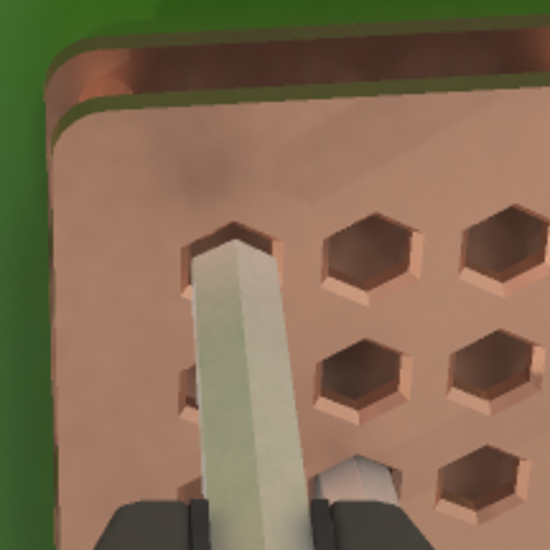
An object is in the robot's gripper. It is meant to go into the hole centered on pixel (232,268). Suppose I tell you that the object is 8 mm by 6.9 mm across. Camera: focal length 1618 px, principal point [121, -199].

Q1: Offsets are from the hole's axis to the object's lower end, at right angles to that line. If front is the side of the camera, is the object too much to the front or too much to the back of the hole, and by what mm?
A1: Too much to the front, 6 mm.
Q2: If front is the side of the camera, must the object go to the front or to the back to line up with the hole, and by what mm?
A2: To the back, 6 mm.
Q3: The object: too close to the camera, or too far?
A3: Too close
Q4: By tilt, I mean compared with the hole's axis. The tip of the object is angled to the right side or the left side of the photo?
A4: It is angled to the right side.
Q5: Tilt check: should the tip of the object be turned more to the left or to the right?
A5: left
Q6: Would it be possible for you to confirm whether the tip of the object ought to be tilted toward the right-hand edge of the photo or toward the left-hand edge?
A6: It ought to be tilted toward the left-hand edge.
